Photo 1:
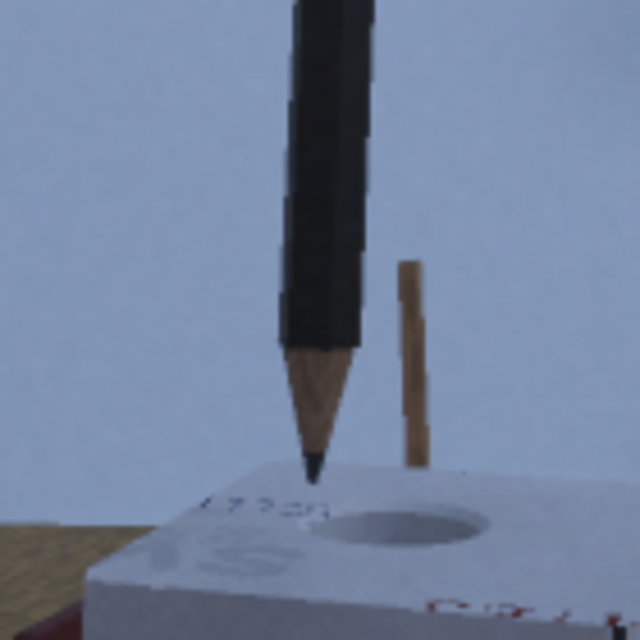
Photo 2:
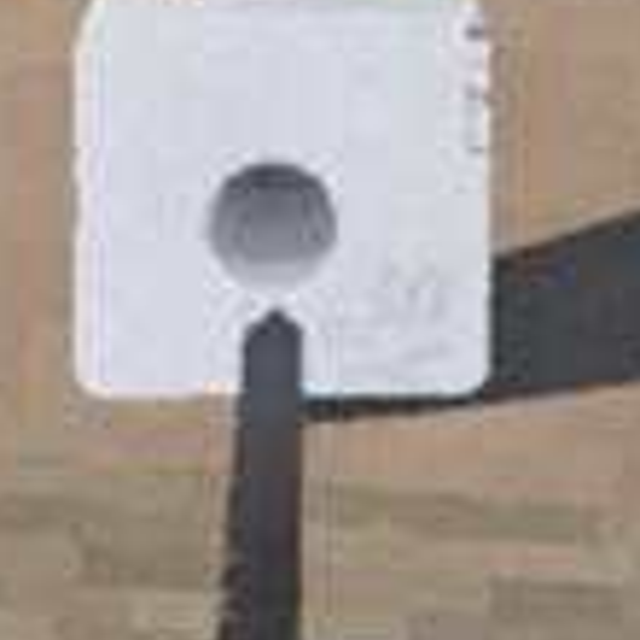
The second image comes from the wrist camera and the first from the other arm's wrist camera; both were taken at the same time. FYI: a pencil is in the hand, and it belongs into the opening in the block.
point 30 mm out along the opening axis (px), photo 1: (407, 180)
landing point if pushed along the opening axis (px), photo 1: (311, 517)
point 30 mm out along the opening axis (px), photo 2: (265, 326)
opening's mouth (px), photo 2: (272, 229)

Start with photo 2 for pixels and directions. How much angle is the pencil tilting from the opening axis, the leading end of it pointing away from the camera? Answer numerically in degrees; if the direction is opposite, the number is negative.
0
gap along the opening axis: 2.8 mm
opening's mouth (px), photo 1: (394, 521)
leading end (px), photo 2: (277, 304)
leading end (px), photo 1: (312, 484)

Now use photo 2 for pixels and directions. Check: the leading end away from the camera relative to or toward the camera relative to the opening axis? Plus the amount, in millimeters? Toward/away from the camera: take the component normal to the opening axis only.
away, 7.5 mm
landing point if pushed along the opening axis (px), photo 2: (277, 295)

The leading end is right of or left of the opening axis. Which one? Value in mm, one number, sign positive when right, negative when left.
1.1

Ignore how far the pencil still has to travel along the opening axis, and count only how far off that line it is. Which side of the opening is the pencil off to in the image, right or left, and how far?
Right, 1.1 mm
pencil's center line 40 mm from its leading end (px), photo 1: (332, 38)

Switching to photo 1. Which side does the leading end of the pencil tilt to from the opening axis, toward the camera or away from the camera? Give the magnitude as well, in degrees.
0°
